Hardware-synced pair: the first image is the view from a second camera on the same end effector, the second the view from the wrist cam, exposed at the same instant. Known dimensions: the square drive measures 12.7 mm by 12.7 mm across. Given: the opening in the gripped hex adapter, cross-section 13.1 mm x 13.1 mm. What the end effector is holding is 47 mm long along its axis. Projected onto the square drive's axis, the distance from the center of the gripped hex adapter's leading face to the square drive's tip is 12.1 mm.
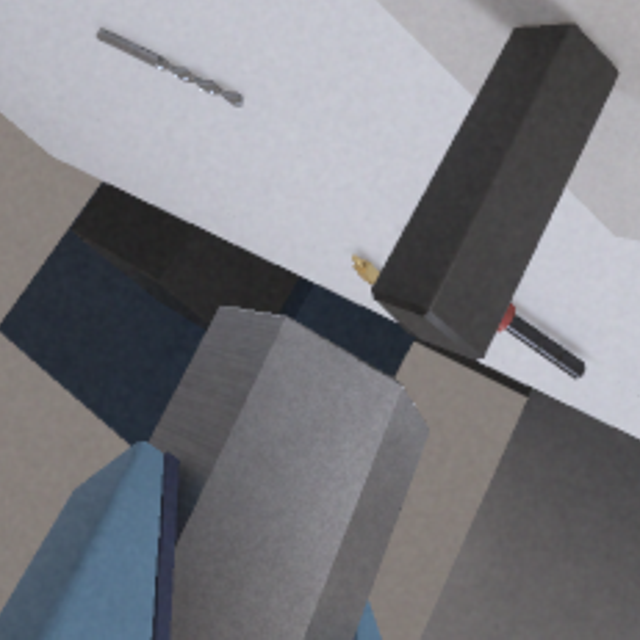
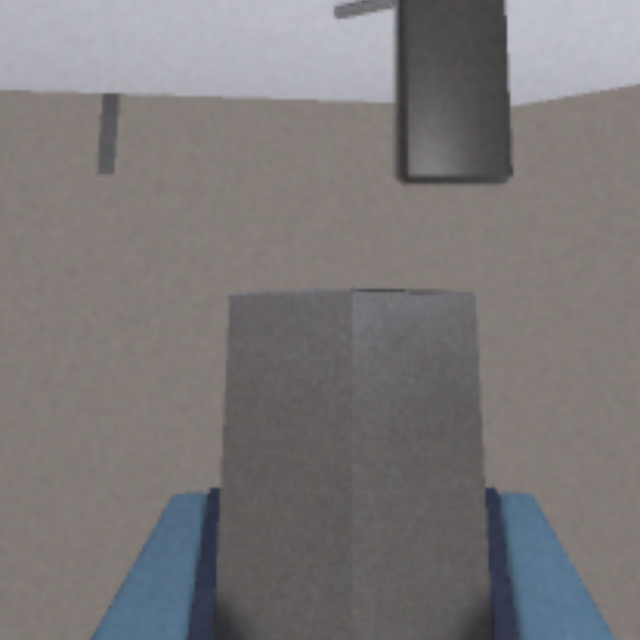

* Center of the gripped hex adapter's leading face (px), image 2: (352, 295)
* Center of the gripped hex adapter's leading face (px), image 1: (323, 364)
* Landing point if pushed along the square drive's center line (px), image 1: (368, 282)
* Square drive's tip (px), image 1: (422, 328)
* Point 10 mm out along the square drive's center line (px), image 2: (453, 275)

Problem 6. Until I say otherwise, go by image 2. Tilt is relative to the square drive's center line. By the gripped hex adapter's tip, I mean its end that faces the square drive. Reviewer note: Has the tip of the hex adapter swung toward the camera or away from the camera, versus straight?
The tip has swung 7.7° away from the camera.

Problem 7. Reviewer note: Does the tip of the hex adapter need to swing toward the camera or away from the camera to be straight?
The tip needs to swing 7.7° toward the camera.

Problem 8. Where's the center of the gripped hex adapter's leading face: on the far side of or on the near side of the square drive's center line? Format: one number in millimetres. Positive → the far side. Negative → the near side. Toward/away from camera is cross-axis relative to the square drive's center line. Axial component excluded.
-0.9

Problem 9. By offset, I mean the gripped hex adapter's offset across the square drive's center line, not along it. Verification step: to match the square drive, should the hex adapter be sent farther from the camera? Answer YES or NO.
YES
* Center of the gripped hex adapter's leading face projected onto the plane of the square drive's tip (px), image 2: (353, 183)
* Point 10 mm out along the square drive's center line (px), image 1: (388, 395)
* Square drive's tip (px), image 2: (451, 184)
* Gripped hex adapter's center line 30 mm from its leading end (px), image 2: (352, 618)
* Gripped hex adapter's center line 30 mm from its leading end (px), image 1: (211, 616)

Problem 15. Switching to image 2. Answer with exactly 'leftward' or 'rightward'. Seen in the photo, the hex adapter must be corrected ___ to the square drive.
rightward

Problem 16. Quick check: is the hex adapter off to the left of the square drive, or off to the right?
It's off to the left.

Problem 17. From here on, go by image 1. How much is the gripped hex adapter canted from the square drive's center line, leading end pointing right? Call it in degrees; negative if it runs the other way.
-5.0
